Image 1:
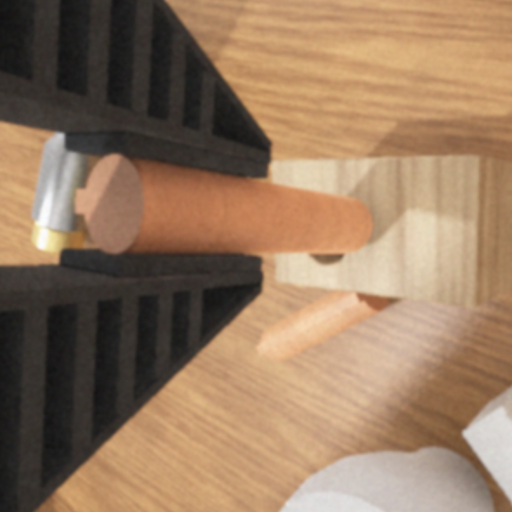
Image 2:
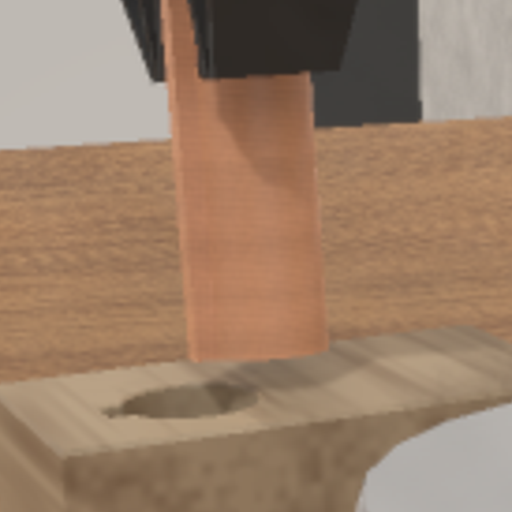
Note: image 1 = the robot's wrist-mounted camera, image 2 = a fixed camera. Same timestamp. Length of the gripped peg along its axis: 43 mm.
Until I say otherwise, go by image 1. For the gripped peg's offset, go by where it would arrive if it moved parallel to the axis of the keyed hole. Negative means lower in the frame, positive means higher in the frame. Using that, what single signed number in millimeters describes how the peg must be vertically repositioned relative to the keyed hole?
-1.9 mm
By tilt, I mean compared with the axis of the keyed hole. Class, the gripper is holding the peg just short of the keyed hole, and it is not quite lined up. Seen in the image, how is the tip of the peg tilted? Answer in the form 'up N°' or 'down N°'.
down 6°
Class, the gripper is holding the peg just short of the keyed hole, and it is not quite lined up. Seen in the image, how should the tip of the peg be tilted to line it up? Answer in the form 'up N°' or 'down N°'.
up 6°
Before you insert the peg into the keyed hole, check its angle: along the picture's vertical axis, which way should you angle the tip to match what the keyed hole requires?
Up
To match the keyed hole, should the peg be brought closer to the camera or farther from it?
Farther
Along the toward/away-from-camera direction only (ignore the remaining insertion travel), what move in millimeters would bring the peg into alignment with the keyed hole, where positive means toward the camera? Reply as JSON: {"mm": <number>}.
{"mm": -9.3}
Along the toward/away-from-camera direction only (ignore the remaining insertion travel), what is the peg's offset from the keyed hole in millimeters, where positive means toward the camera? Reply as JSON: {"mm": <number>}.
{"mm": 9.3}
